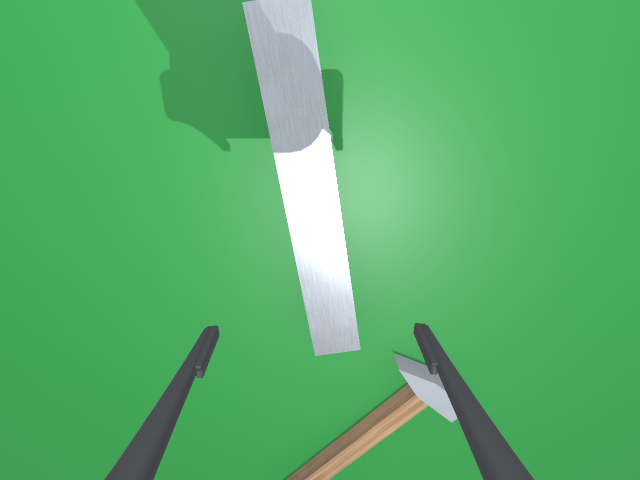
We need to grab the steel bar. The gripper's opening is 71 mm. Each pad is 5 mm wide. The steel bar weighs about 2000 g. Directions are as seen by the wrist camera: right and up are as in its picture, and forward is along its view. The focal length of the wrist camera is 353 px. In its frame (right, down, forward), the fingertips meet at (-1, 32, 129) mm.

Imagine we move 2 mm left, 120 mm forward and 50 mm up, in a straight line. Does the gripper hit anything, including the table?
No.

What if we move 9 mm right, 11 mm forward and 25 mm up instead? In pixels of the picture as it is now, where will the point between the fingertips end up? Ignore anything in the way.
(339, 258)

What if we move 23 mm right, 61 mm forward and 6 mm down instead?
(359, 312)

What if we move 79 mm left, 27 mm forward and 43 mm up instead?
(138, 216)

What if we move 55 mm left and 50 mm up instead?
(166, 192)

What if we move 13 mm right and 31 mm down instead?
(352, 413)
